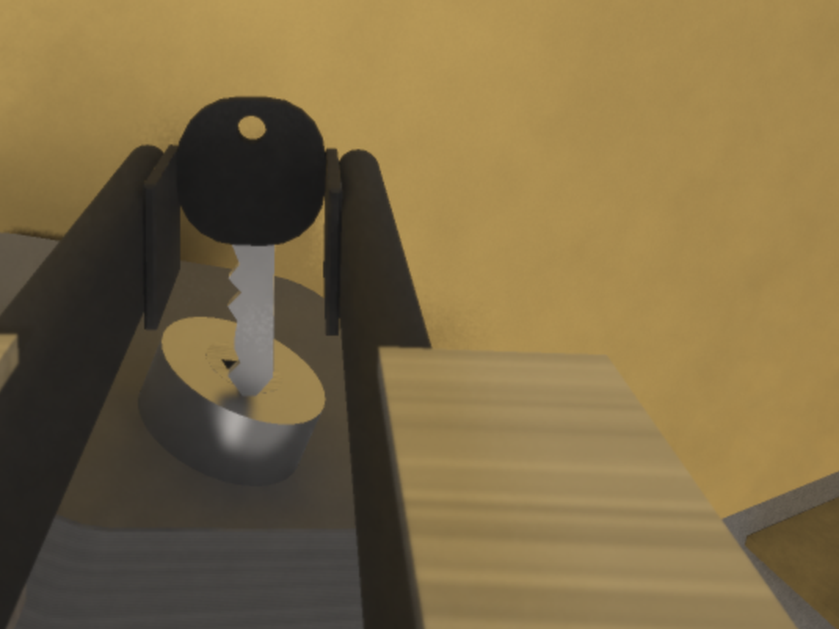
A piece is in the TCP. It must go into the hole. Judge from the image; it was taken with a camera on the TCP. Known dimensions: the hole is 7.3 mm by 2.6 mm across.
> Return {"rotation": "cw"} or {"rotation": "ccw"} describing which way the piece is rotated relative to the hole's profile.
{"rotation": "cw"}

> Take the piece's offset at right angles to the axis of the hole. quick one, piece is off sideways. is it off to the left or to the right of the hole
to the right

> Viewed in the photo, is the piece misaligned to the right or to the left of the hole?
Right

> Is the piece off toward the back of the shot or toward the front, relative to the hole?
Toward the front

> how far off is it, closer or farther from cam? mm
closer, 7.4 mm

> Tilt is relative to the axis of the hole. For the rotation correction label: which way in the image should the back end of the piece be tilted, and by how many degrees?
Right, 21°
